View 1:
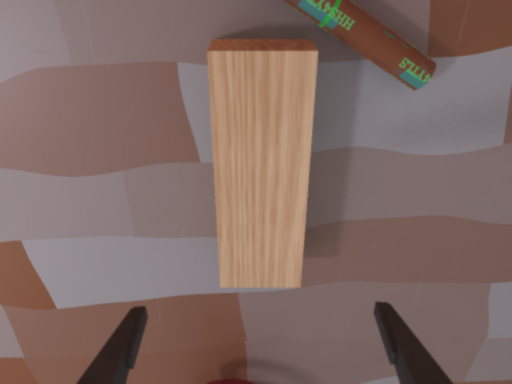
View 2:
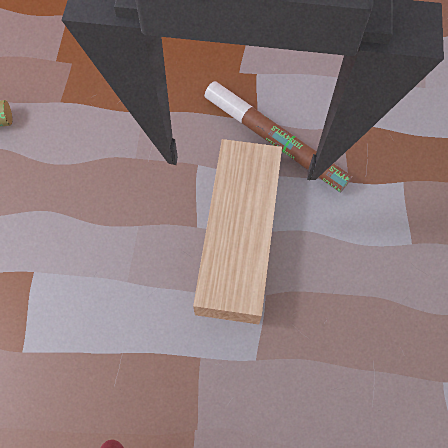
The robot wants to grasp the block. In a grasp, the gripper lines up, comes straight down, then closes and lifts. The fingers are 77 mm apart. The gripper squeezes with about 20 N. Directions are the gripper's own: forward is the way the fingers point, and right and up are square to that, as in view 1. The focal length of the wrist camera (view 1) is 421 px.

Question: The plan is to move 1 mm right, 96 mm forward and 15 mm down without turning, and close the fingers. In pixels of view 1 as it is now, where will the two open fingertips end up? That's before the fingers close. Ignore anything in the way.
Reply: (190, 200) and (329, 198)

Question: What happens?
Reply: It's held firmly, and lifts cleanly.
